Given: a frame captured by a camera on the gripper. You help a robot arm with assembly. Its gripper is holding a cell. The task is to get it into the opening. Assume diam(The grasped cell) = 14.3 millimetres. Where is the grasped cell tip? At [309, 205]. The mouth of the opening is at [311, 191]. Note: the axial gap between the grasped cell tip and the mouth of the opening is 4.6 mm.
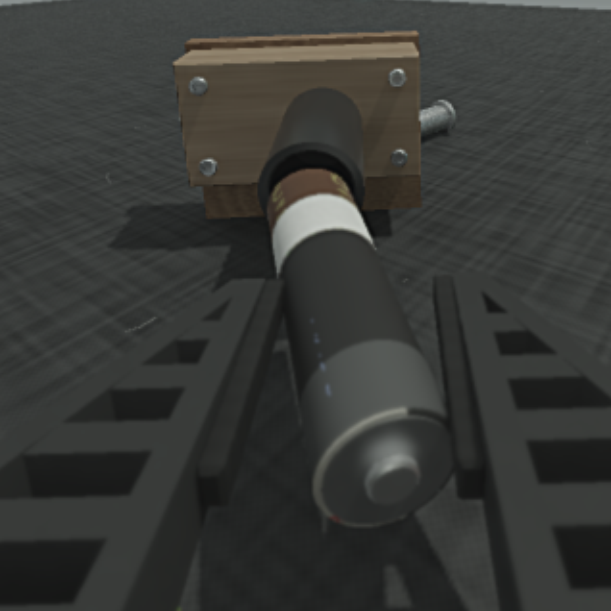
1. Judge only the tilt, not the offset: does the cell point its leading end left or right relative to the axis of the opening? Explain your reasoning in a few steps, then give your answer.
Leading end at [309, 205]
50 mm back along its center line: [390, 472]
If it were straight, that would be at [265, 464]
The difference has a component of 126.8 px right
At about 11.09 px/mm, that's 126.8 / 11.09 = 11.4 mm
Its rear end leans asin(11.4 / 50) = 13° that way, so its leading end points left
=> Left

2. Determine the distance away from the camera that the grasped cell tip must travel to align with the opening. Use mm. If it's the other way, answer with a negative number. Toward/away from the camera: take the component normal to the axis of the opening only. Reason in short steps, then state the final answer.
Leading end at [309, 205], opening at [311, 191]
Gap along the axis ≈ 4.6 mm
Pushed straight in, it lands at [311, 193]
Its miss has a component of 1.8 px farther from the camera
Scale that way ≈ 5.12 px/mm
Offset = 1.8 / 5.12 = 0.4 mm
=> -0.4

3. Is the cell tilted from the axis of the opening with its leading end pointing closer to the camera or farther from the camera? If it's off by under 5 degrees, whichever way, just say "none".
none
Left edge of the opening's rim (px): [269, 185]
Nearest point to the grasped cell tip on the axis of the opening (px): [309, 203]
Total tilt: 13 degrees
